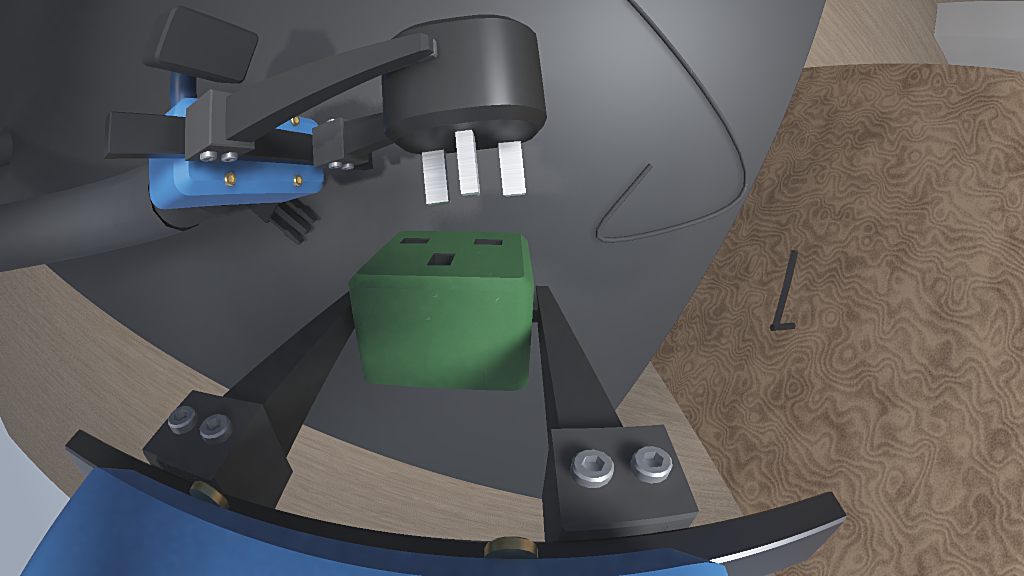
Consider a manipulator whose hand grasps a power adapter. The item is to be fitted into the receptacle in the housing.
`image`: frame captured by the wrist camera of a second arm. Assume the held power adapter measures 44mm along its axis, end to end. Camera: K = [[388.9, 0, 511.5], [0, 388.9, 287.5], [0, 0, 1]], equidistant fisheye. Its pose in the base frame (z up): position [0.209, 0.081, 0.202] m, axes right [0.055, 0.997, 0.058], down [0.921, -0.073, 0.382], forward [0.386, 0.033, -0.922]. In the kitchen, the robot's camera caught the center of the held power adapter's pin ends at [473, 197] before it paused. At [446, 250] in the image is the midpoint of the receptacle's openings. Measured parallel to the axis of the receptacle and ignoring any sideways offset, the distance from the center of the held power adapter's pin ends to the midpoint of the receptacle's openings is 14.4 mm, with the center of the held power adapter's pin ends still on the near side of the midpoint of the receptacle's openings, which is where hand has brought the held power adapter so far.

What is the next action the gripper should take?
Tilt the power adapter's back end 6° right and 14° to the near side, pivoting on its tip. Shift the power adapter 8 mm left. Then slide it straight in.

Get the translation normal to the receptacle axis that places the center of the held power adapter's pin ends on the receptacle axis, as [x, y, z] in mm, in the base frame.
[-0.6, -7.5, 0.4]

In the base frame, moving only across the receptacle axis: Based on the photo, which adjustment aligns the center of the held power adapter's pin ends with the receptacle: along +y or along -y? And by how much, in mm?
7 mm -y

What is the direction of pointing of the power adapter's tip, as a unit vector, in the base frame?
[0.97, 0.03, 0.23]

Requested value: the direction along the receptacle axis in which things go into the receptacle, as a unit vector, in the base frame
[1.00, -0.08, 0.00]
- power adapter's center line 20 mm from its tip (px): [466, 124]
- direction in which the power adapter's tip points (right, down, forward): [0.10, 0.98, 0.17]
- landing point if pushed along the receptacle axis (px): [473, 250]
